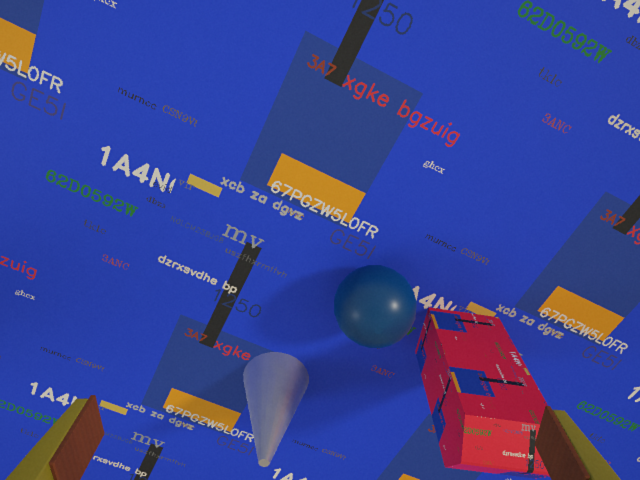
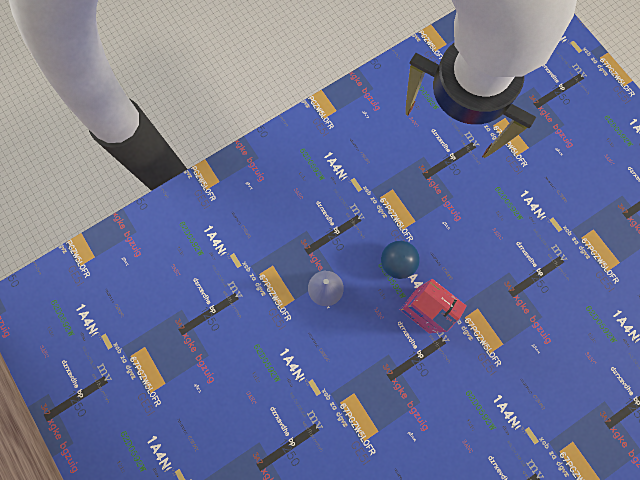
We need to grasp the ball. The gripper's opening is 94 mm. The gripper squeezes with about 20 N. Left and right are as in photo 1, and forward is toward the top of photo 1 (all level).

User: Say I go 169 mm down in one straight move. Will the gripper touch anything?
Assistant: No.
